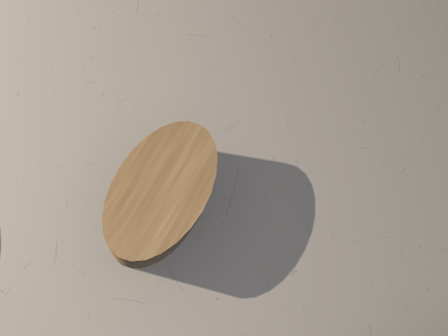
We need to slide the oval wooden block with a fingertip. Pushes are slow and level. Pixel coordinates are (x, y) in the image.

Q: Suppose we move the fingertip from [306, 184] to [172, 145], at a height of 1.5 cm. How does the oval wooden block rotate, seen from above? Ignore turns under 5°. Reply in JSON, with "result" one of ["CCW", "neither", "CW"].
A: {"result": "CCW"}
